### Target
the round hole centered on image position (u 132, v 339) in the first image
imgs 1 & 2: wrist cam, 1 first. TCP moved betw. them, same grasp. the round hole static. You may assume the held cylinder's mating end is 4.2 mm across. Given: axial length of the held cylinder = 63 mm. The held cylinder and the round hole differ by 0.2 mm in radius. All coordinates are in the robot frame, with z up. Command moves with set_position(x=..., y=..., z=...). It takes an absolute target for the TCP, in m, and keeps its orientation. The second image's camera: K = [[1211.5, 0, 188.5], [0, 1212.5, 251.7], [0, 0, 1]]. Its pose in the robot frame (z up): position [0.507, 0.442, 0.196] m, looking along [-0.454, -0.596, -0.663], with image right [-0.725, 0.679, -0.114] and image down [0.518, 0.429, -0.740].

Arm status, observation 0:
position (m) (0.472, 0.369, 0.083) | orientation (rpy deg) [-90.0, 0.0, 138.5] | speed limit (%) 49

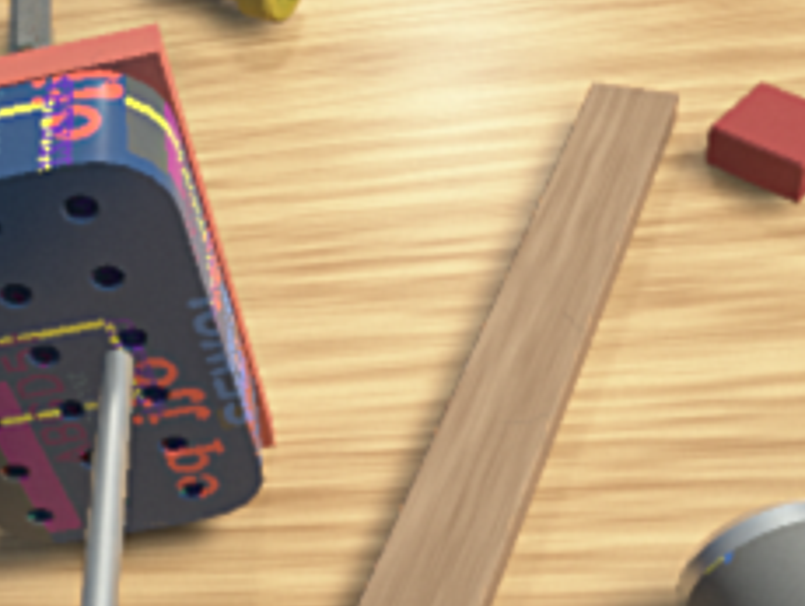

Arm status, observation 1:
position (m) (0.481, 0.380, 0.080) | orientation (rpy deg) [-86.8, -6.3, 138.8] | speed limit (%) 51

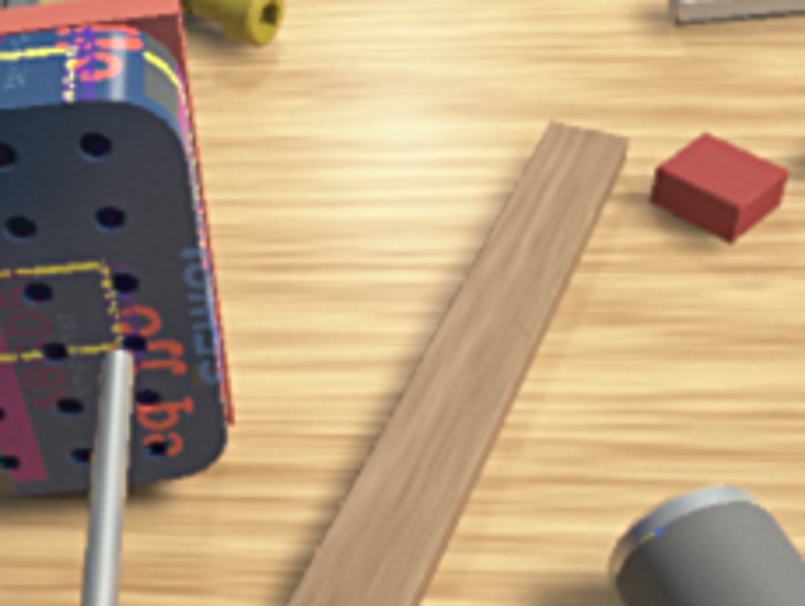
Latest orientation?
[-86.8, -6.3, 138.8]
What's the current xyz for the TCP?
(0.481, 0.380, 0.080)
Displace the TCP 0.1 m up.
set_position(x=0.481, y=0.380, z=0.180)
